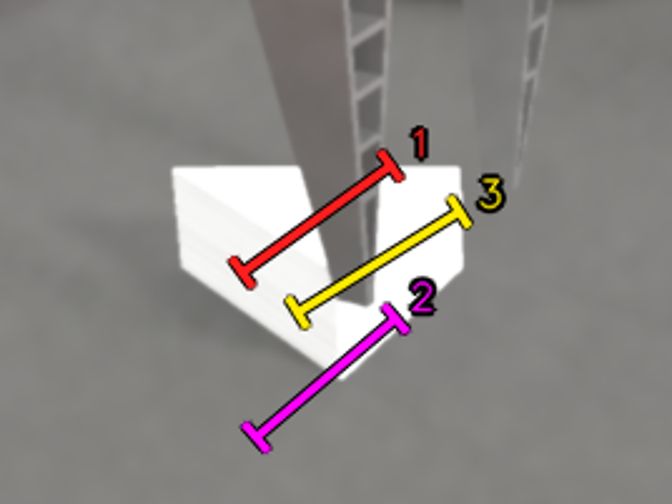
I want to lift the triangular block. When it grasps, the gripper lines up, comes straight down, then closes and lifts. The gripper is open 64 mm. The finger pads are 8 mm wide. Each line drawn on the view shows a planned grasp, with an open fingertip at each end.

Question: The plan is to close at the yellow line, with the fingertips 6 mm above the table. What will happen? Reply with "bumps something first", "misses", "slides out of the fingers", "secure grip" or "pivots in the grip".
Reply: bumps something first
